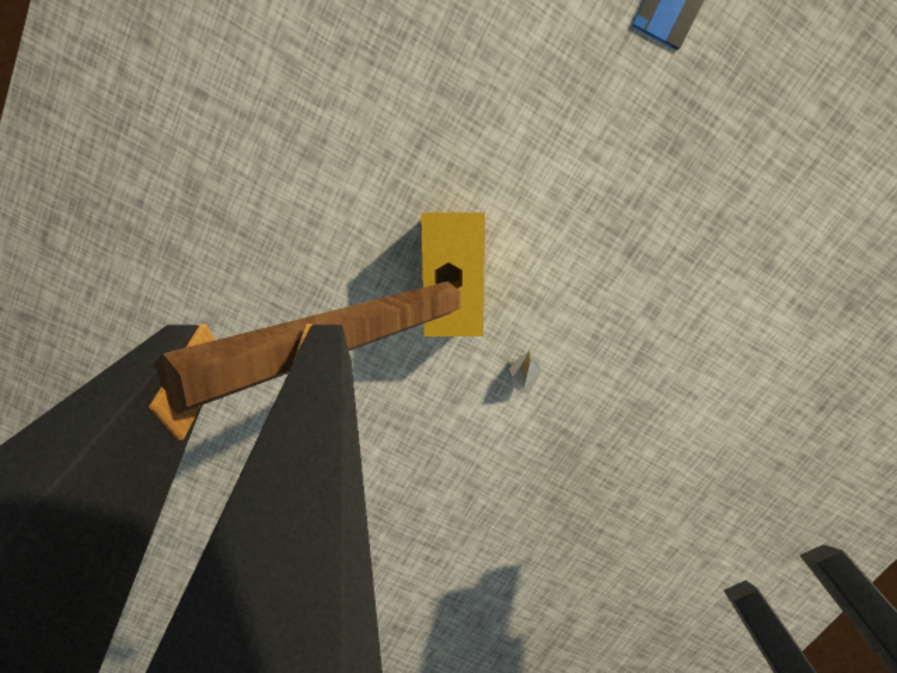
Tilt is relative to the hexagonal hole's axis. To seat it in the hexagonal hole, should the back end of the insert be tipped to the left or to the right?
right
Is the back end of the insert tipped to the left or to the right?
left
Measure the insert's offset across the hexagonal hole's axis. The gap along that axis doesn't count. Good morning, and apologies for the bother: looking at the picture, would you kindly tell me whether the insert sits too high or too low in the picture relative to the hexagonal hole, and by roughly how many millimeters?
Too low, by 3.1 mm
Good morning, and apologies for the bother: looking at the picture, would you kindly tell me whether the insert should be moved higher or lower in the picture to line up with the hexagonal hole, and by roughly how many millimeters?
Higher, by 3.1 mm
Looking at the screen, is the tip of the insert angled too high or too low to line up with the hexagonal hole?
Too high
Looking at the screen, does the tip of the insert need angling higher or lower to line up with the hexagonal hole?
Lower
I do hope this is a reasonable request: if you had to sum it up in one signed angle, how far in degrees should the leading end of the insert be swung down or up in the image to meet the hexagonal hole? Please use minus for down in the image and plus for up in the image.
-2°
